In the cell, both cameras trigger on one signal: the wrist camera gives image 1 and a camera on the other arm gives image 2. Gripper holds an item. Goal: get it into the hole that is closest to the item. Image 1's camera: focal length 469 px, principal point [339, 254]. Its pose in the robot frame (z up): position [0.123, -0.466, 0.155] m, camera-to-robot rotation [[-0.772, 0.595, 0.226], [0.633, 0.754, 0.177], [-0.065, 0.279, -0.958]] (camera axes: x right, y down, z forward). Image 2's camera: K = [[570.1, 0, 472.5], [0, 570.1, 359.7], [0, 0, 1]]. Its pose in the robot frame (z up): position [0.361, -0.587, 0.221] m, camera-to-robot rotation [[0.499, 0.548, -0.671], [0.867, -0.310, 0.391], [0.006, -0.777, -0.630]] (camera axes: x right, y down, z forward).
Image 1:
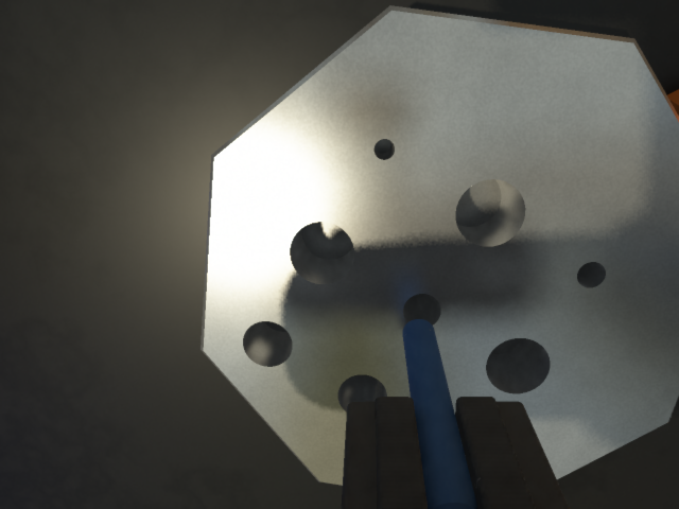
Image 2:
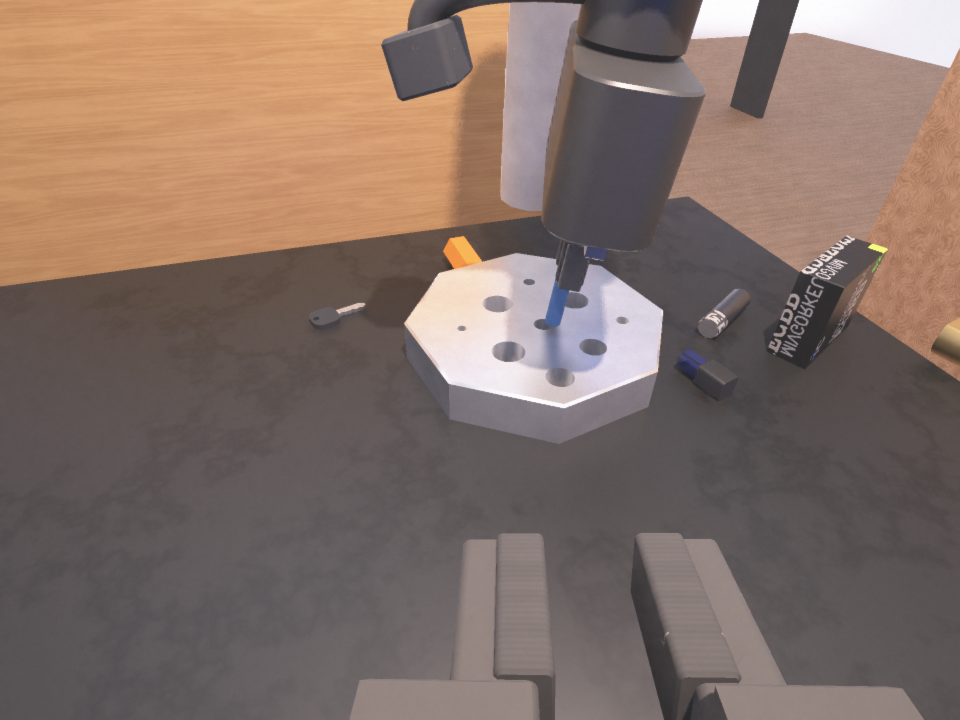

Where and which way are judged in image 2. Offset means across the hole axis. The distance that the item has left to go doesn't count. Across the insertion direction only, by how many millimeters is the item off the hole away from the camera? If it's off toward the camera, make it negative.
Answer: -1.1 mm

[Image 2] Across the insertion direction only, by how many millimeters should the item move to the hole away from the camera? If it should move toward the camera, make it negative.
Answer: +1.1 mm

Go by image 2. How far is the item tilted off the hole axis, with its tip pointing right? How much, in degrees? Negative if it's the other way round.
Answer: -7

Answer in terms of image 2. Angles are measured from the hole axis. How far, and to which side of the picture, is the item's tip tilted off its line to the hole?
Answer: 7° to the left
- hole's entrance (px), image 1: [422, 311]
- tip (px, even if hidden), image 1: [418, 331]
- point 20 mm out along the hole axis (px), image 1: [430, 342]
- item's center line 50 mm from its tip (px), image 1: [444, 471]
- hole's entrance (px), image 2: [542, 324]
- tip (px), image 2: [552, 323]
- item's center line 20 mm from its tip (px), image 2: [559, 294]
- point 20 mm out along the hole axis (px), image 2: [545, 295]
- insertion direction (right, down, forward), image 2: [-0.01, 0.78, 0.63]
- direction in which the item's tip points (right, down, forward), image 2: [-0.12, 0.76, 0.63]
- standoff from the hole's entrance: 2.2 mm
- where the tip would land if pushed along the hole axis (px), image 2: [551, 326]
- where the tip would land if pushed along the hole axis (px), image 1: [417, 327]
